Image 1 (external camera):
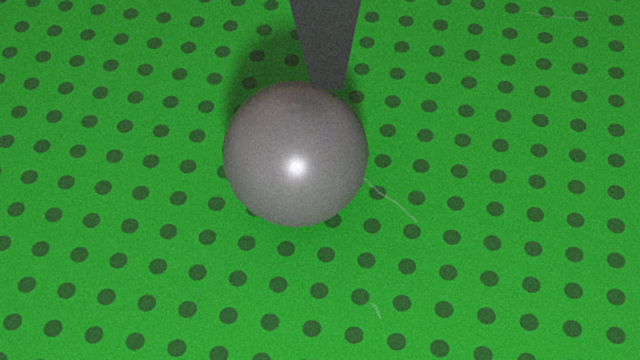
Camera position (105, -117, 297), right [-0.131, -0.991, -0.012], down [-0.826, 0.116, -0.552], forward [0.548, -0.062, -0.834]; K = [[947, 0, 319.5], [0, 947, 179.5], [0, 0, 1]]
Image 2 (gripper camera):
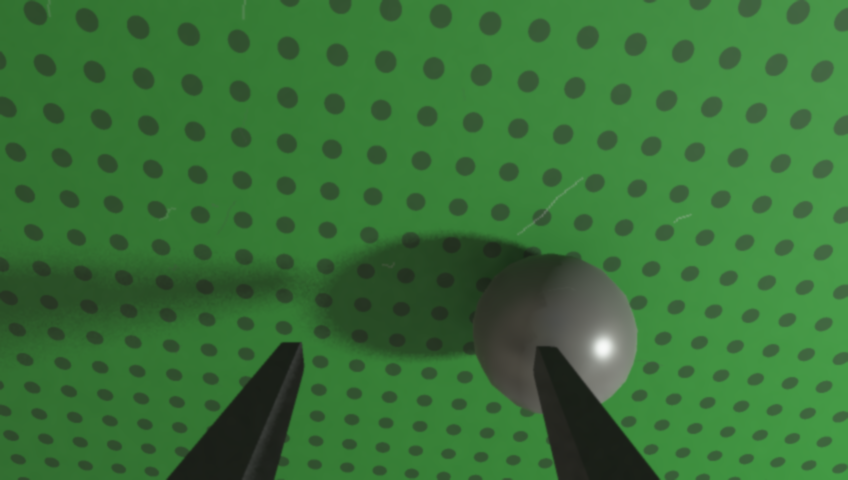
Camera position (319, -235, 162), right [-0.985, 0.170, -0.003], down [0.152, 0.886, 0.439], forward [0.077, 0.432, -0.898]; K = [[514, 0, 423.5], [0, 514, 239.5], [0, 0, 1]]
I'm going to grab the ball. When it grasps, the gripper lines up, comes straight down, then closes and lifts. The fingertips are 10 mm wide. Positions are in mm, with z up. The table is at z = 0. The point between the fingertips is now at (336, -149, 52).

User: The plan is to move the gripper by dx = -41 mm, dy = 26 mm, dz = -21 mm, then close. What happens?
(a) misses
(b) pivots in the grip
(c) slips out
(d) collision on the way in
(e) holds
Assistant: e

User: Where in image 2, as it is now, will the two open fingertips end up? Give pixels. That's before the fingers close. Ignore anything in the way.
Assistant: (462, 359) and (655, 362)

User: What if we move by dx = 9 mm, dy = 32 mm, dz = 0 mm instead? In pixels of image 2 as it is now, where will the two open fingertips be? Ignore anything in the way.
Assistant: (301, 443) and (511, 446)

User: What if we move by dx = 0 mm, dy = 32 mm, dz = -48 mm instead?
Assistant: (353, 339) and (517, 342)
